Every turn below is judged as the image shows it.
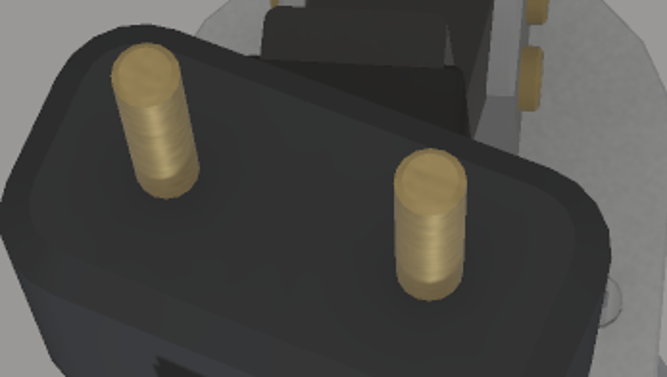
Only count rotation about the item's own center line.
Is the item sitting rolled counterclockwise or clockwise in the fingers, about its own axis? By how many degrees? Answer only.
Clockwise, 17°
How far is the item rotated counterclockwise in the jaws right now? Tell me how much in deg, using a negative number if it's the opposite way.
-17
